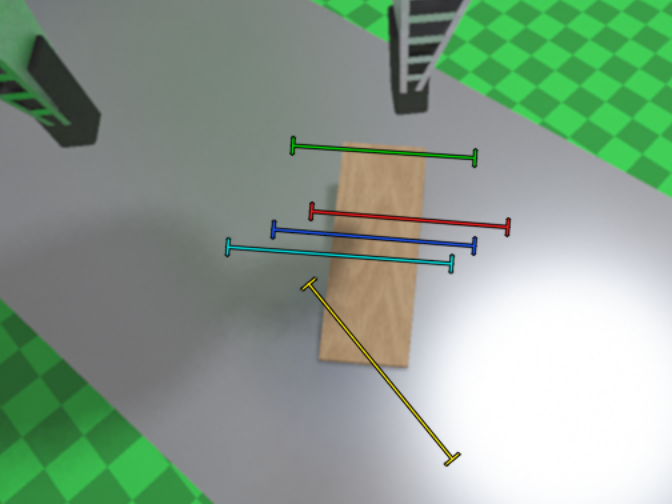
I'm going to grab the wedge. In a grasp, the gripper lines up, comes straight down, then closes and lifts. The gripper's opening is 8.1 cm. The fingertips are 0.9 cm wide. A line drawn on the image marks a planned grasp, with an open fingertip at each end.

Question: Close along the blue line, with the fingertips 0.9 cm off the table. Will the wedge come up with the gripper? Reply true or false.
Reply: true
